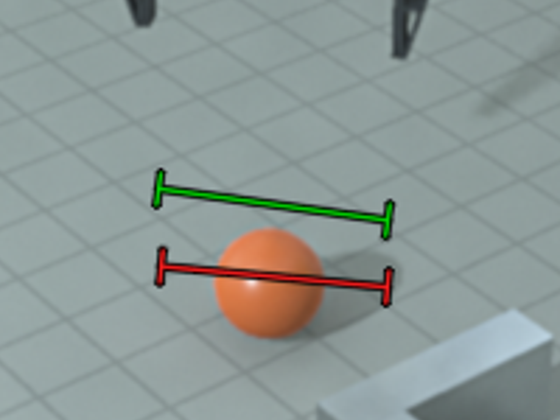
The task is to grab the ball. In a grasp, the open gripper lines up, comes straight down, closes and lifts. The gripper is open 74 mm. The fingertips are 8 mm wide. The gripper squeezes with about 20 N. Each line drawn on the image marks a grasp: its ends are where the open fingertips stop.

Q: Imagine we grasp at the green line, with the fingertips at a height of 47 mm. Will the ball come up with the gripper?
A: No.
